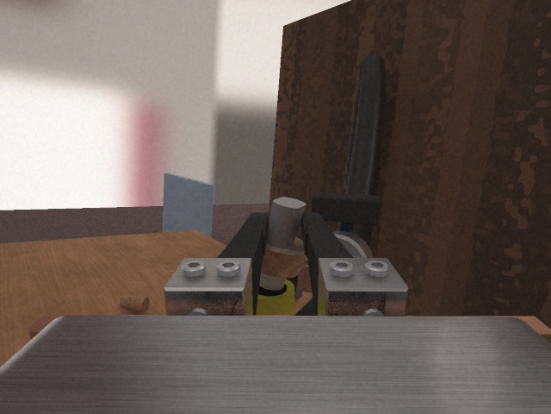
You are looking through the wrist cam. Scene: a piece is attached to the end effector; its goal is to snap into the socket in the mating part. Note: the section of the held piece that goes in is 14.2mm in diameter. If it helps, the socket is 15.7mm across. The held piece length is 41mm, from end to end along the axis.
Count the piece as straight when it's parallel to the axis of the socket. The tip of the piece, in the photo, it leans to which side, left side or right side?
left
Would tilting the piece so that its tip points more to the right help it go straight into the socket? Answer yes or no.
yes
